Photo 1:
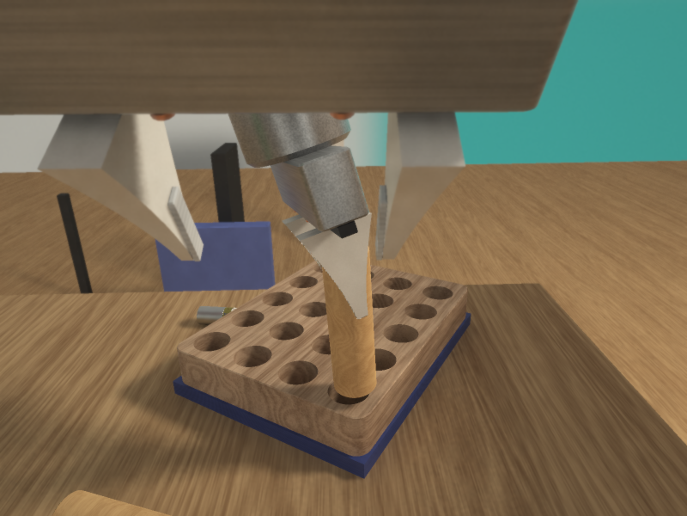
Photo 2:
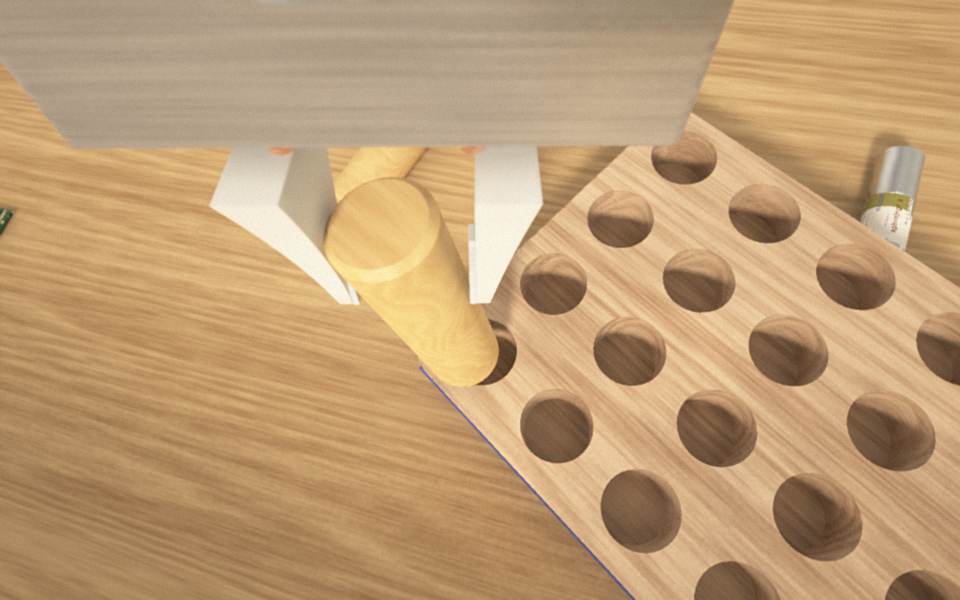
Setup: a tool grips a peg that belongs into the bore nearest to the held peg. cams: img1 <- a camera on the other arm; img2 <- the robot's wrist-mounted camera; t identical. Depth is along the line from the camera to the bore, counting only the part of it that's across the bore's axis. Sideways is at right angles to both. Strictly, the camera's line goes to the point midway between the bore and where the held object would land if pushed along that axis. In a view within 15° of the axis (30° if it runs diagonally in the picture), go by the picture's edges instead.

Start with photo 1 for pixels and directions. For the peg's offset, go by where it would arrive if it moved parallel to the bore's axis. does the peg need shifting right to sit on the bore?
no
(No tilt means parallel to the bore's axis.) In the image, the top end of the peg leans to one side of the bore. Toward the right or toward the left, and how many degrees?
Toward the left, 3.1°
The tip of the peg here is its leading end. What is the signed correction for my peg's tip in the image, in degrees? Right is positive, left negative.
-3.1°
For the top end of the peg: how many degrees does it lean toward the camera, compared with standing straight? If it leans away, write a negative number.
+3.1°
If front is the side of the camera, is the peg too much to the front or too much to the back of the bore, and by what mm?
Too much to the front, 5 mm.
